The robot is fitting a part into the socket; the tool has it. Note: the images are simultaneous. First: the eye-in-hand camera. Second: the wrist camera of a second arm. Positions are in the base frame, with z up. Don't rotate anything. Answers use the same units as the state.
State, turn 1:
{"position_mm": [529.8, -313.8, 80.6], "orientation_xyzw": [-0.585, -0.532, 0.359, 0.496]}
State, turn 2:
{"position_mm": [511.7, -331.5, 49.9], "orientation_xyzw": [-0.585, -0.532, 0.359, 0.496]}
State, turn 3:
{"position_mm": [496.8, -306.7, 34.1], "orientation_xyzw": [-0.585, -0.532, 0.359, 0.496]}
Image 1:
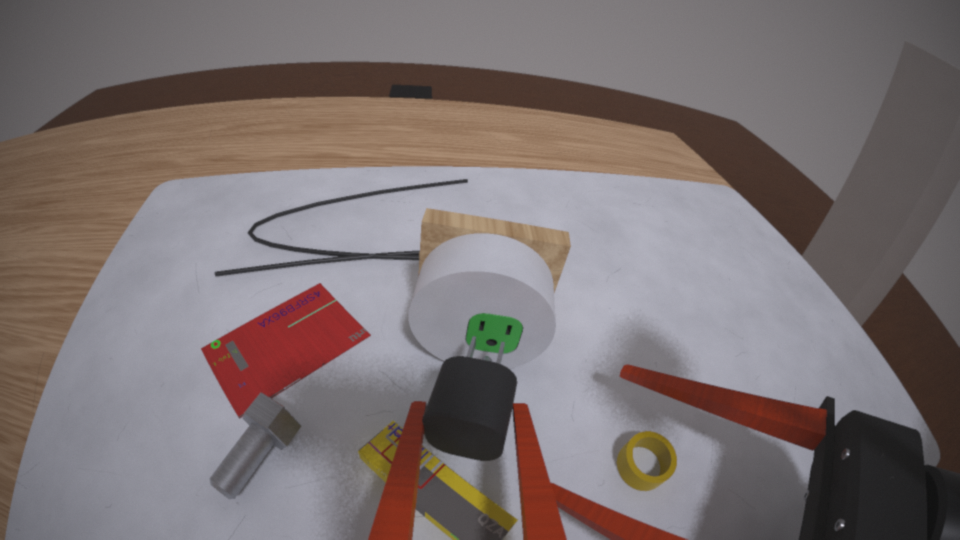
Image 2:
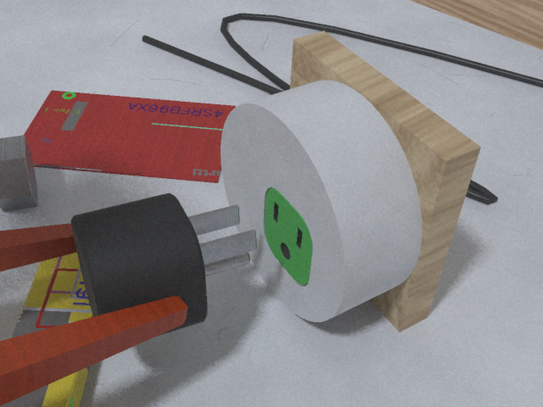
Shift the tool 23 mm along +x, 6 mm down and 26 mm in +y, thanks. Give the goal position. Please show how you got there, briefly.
Now at [496.8, -306.7, 34.1]
Move by [23.0, 26.0, -6.0]
x: 496.8 + 23.0 = 519.8
y: -306.7 + 26.0 = -280.7
z: 34.1 - 6.0 = 28.1
=> [519.8, -280.7, 28.1]
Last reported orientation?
[-0.585, -0.532, 0.359, 0.496]
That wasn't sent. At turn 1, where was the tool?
[529.8, -313.8, 80.6]
